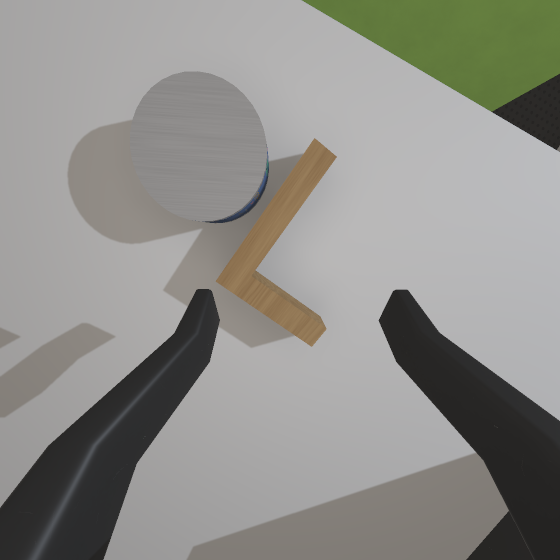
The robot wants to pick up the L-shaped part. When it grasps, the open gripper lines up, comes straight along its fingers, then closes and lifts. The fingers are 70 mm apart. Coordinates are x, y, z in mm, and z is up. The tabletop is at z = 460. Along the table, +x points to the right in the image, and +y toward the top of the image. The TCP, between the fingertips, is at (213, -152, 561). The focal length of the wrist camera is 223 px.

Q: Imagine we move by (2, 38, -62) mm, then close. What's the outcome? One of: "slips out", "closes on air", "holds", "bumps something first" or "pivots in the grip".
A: closes on air

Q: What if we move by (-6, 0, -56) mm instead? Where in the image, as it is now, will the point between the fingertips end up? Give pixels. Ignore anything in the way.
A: (282, 278)

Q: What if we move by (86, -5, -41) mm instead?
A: (436, 292)

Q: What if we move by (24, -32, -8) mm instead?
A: (347, 364)

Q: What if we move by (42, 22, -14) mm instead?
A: (391, 250)

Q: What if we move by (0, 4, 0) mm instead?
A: (301, 297)

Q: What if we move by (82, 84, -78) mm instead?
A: (412, 151)

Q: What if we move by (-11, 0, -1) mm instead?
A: (275, 306)

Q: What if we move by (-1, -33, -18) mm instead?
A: (294, 354)
